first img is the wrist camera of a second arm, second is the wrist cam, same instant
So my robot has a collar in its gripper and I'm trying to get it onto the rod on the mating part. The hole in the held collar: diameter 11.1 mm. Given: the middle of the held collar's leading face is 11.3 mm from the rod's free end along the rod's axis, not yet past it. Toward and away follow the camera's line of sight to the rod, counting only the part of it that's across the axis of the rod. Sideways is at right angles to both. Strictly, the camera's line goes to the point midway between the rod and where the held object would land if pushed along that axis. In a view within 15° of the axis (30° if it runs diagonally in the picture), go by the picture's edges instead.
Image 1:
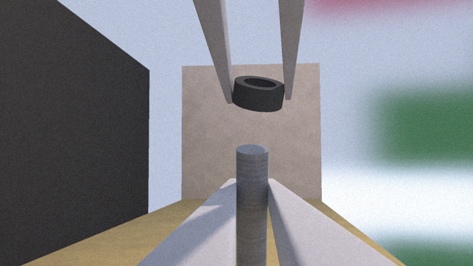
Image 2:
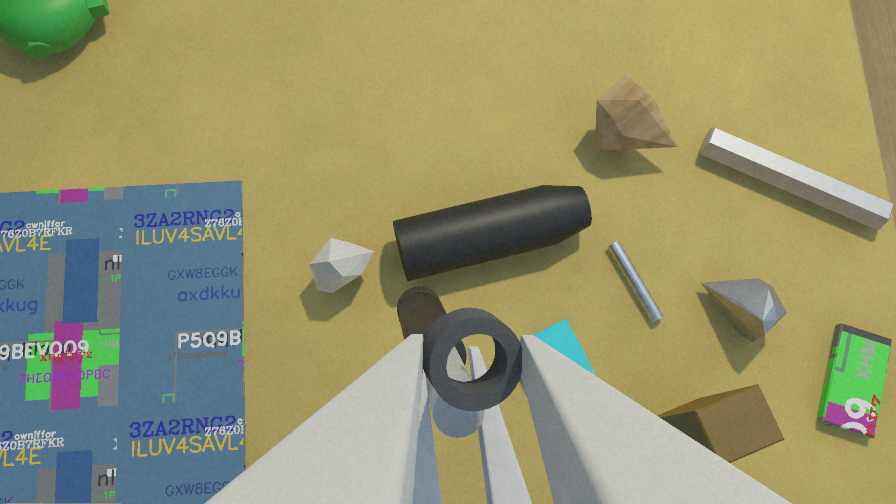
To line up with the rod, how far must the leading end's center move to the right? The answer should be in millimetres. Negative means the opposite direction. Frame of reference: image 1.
-1.2

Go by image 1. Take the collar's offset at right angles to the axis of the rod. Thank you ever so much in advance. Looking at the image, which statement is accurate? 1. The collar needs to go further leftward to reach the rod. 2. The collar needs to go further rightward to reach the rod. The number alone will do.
1

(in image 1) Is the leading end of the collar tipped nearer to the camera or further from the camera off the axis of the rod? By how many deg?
4° further

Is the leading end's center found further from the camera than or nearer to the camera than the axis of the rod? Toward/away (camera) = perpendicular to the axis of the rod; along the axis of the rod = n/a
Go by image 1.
further

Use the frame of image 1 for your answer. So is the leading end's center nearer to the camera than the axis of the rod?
no

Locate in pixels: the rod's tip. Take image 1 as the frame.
(252, 149)

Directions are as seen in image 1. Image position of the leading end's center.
(256, 104)

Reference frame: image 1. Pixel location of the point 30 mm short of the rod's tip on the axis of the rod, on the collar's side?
(253, 53)

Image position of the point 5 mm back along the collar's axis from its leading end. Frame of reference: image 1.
(258, 90)

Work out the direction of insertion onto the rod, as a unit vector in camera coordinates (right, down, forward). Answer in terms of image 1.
[0.00, 0.96, 0.29]

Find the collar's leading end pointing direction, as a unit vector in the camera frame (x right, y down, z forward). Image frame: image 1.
[-0.12, 0.93, 0.36]

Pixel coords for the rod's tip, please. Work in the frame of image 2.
(458, 412)

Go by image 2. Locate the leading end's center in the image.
(466, 352)

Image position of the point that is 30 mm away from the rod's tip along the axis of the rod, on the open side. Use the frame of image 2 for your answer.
(479, 465)

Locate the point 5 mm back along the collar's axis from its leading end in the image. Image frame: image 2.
(473, 360)

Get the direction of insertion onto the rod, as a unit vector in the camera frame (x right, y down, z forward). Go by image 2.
[-0.10, -0.10, 0.99]

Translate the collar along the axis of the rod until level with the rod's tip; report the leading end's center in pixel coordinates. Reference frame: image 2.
(459, 340)

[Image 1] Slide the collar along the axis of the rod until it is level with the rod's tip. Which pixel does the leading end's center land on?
(256, 135)

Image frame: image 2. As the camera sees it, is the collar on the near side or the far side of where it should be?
the near side

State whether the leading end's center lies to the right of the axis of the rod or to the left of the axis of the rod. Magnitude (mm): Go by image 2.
6.0 mm right

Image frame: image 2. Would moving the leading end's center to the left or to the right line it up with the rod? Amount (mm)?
6.0 mm left
